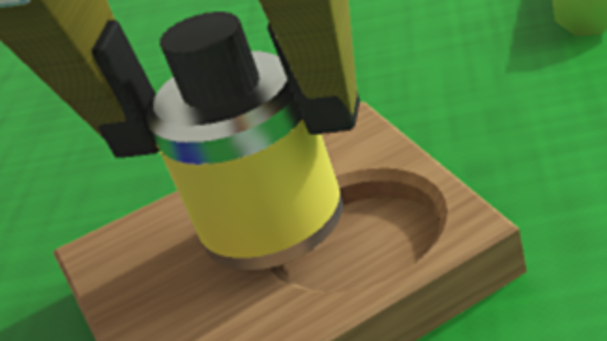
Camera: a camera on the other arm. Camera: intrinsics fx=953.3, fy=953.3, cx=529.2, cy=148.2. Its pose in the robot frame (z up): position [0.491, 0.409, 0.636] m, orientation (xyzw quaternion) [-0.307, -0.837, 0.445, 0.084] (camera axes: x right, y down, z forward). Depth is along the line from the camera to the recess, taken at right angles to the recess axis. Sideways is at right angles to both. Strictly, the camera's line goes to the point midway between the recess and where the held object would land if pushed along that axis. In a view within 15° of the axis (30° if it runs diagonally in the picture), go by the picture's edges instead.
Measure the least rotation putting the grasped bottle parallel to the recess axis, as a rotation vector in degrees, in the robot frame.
[0, 0, 0]
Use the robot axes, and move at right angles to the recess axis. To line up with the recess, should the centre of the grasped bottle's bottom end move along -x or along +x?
-x
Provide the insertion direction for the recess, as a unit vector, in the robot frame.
[0.00, 0.00, -1.00]
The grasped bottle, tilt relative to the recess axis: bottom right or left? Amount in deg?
0°
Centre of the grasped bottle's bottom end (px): (276, 227)
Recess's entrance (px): (356, 225)
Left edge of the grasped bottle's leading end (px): (216, 248)
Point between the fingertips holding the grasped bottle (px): (238, 129)
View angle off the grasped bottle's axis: 53°
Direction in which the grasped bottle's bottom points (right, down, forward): [0.13, 0.80, 0.59]
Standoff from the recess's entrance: 2.3 mm
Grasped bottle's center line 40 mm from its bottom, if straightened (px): (213, 66)
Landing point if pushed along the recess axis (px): (279, 235)
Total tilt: 0°
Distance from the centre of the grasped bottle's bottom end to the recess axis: 16.5 mm
